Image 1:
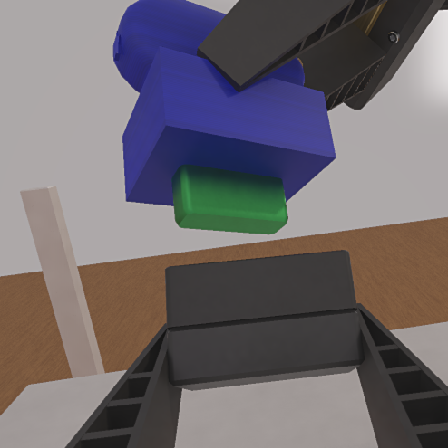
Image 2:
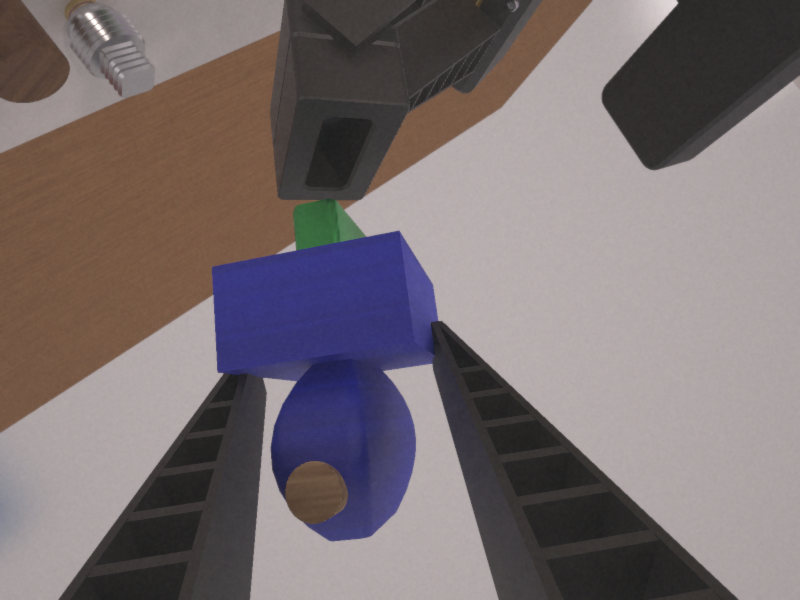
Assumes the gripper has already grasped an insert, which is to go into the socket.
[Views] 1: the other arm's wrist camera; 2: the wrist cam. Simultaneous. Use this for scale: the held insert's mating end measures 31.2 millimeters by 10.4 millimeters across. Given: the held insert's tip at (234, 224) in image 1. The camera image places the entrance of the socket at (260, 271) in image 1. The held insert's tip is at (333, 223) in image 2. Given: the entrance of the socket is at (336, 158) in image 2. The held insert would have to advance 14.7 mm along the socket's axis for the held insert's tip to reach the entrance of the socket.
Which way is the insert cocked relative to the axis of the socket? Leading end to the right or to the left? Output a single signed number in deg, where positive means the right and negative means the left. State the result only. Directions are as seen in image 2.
+1
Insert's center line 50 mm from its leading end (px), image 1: (216, 75)
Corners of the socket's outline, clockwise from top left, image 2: (324, 118), (375, 121), (345, 190), (304, 189)
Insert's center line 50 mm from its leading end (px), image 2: (355, 427)
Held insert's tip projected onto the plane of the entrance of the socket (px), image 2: (327, 171)
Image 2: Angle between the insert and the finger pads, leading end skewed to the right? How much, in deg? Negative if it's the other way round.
+1
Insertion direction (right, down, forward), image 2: [-0.14, -0.96, 0.25]
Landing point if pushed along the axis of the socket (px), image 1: (238, 275)
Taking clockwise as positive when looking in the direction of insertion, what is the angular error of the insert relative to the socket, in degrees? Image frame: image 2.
-30°
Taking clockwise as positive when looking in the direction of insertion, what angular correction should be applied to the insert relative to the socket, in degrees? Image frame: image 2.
30°
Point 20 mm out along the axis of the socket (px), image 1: (254, 203)
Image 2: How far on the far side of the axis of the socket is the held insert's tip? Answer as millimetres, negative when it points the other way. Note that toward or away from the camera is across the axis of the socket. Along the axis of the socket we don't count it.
+6
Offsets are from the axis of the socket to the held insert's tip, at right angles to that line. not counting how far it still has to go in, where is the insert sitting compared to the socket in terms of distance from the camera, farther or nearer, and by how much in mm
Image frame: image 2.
farther, 6 mm
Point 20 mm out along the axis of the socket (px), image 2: (345, 233)
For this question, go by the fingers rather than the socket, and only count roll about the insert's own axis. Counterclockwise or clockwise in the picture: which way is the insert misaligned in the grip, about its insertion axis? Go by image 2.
counterclockwise
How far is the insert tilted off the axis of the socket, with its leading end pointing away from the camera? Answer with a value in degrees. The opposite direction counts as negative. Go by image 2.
-2
